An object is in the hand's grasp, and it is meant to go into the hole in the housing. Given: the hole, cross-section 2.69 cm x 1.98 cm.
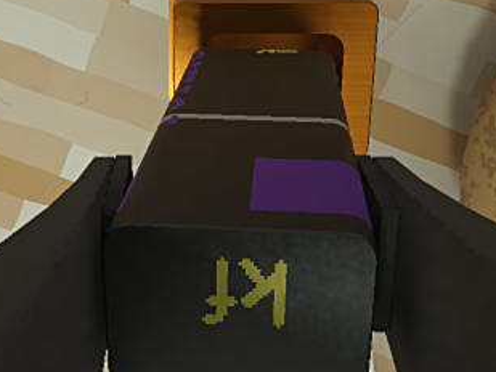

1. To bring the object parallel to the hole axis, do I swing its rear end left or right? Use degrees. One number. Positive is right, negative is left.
5
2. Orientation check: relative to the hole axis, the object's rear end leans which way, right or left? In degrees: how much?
5° left
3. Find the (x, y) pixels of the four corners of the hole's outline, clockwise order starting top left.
[205, 34], [345, 34], [338, 131], [204, 131]
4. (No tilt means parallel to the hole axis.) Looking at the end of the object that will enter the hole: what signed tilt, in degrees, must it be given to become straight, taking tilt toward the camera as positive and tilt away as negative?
3°
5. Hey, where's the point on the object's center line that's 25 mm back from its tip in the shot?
[255, 144]
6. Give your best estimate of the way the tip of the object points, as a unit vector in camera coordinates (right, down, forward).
[0.10, -0.32, 0.94]
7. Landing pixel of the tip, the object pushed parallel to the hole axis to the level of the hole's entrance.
[256, 82]
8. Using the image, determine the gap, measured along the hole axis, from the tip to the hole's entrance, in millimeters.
10.8
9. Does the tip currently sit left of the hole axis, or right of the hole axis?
left
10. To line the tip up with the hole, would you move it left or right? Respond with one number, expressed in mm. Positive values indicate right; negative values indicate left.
3.1
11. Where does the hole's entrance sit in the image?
[273, 83]
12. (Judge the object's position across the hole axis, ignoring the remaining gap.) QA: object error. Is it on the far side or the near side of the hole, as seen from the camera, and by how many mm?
Near side, 1.1 mm
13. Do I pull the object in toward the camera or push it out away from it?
Push it out away from the camera, 1.1 mm.
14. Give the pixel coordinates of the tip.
[260, 99]
